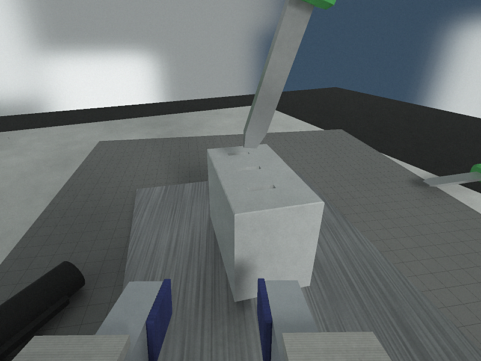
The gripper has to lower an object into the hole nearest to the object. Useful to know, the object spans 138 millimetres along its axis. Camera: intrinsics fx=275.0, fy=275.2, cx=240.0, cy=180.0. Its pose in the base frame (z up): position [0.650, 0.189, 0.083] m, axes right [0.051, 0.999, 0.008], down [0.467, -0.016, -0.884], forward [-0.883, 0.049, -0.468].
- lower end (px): (249, 147)
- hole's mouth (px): (248, 168)
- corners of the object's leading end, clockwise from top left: (243, 146), (255, 147), (256, 148), (244, 147)
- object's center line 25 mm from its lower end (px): (267, 96)
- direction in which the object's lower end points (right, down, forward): [-0.28, 0.80, 0.53]

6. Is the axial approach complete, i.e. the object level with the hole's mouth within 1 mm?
no
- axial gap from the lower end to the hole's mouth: 12 mm
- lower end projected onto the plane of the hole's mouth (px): (249, 169)
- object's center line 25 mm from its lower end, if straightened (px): (251, 93)

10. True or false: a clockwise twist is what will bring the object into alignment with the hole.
True

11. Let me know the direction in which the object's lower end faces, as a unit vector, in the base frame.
[-0.11, -0.27, -0.96]

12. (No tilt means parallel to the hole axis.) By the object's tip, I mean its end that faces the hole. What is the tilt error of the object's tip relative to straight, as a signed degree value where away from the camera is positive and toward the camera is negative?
+5.2°

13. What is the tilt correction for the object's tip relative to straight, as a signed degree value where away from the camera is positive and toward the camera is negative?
-5.2°

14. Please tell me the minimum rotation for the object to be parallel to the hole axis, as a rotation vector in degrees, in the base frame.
[16, -6, 0]

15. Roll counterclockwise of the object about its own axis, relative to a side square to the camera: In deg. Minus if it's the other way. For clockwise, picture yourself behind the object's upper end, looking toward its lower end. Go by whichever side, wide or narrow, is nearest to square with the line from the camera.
35.7

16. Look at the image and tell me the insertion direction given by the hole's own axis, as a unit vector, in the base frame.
[0.00, 0.00, -1.00]

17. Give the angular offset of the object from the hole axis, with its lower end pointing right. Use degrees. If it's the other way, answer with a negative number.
-16.1

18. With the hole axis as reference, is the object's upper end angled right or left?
right
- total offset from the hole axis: 2 mm
